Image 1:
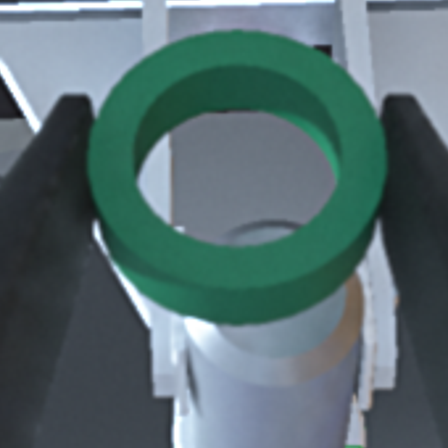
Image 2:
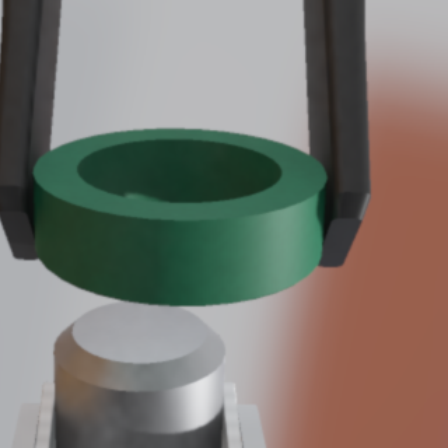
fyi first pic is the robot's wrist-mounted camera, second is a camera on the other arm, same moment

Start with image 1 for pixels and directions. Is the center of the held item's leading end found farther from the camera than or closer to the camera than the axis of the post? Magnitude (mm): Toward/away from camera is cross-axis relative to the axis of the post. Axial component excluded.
Farther, 4.3 mm

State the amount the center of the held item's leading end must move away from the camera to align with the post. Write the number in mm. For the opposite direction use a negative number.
-4.3

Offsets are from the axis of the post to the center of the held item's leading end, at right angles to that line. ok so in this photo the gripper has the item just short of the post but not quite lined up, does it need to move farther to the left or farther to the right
farther to the right

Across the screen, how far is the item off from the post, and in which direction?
3.8 mm to the left

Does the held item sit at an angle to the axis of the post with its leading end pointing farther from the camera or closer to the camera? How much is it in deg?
0.0°
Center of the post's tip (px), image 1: (275, 291)
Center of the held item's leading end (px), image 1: (237, 194)
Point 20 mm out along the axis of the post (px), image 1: (279, 191)
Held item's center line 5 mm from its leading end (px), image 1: (237, 168)
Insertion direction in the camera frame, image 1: [0.00, 0.61, 0.79]
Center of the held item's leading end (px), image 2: (177, 245)
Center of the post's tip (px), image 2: (139, 330)
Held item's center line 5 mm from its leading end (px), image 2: (178, 197)
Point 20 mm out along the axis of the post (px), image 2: (140, 146)
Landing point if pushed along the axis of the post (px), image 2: (175, 351)
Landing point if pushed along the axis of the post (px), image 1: (237, 251)
